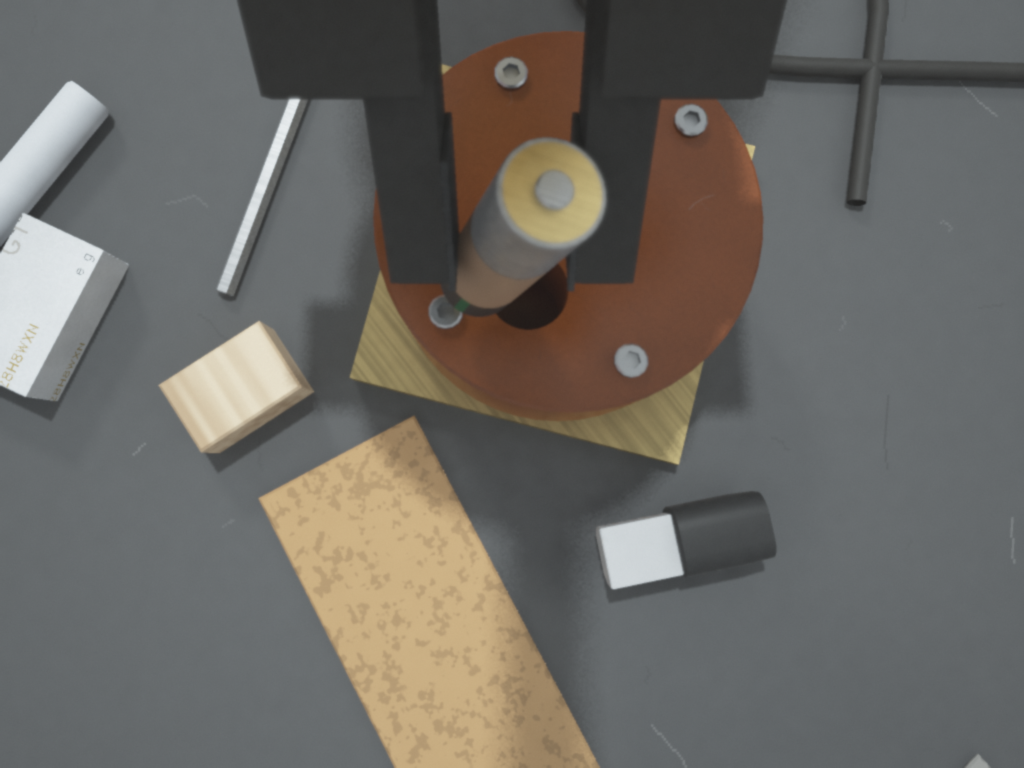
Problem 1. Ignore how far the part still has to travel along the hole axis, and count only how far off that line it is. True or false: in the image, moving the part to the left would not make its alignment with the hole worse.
False

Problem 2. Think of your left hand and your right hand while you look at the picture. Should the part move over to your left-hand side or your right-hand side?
It should move over to the right-hand side.

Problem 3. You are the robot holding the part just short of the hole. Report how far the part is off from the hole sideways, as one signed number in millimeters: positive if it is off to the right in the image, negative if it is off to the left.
-9.6 mm

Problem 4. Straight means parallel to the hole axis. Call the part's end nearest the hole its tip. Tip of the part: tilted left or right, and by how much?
Left by 12°
